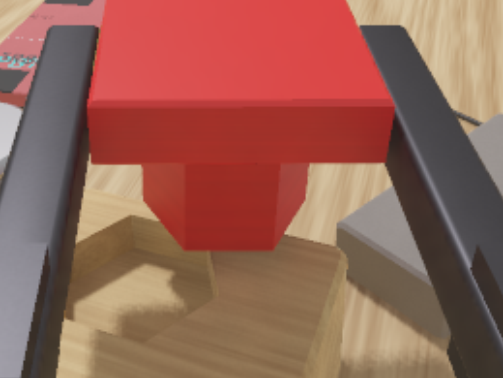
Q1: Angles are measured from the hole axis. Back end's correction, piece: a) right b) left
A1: b
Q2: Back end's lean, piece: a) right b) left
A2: a
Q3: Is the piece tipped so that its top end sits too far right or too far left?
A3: right
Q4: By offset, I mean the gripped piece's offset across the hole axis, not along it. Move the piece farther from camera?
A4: No
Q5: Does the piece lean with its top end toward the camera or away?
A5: toward
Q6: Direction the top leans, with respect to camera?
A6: Toward the camera.
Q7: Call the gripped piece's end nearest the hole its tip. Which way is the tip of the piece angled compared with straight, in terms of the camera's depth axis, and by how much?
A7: Away from the camera, 1.7°
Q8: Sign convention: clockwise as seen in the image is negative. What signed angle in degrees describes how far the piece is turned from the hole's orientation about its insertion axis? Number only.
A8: 23.7
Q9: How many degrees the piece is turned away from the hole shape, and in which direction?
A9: 23.7° counterclockwise
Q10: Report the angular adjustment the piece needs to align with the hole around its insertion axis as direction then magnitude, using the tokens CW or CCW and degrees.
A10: CW 23.7
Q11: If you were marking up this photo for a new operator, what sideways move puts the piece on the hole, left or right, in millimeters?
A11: Left, 22.6 mm
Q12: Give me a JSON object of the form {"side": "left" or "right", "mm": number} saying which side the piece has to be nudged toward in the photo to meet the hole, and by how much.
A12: {"side": "left", "mm": 22.6}
